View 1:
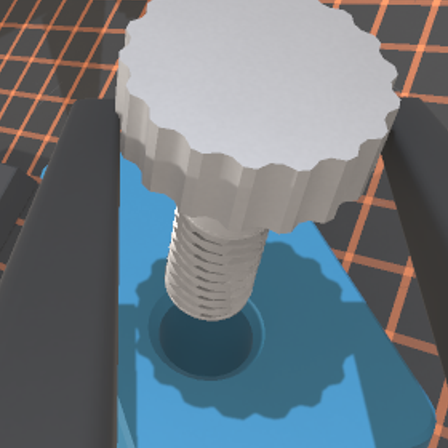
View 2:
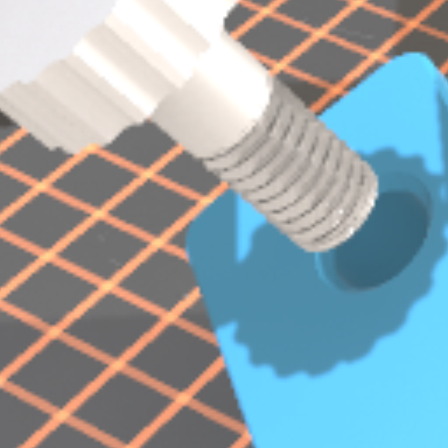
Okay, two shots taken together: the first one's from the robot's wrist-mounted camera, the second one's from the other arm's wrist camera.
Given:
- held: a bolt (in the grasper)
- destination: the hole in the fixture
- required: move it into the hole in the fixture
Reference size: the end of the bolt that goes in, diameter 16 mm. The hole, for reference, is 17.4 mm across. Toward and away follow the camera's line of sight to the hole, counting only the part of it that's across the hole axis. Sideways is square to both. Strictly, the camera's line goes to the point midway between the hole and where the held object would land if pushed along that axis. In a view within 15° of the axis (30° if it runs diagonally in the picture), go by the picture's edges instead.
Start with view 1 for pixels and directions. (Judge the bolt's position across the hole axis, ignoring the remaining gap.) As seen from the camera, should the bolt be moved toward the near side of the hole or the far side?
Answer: near

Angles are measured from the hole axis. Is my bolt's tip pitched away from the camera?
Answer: Yes.

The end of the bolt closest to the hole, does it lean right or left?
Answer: It leans left.

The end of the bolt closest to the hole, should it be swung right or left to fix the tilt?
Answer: It should be swung right.

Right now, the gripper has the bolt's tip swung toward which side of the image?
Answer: Left
